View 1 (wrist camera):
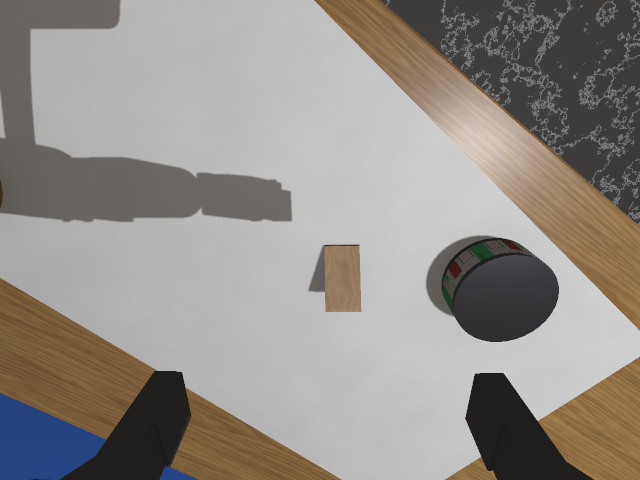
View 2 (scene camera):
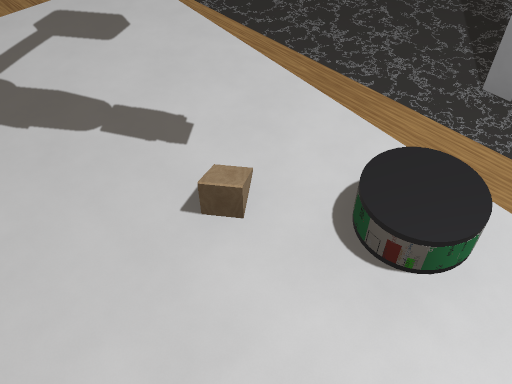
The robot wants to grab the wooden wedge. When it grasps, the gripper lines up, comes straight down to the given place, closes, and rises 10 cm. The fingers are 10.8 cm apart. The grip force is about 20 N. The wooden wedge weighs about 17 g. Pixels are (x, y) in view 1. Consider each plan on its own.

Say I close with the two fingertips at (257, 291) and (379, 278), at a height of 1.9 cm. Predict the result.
It's held firmly, and lifts cleanly.

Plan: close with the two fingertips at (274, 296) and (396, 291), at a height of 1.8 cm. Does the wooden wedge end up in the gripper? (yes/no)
yes

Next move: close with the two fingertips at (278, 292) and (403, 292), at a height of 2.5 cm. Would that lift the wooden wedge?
Yes

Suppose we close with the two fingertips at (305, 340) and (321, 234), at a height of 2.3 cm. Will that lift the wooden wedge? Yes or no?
No

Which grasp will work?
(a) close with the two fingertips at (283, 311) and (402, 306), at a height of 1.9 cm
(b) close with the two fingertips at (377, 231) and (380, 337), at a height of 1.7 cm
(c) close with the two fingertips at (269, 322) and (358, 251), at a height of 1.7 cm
(a)
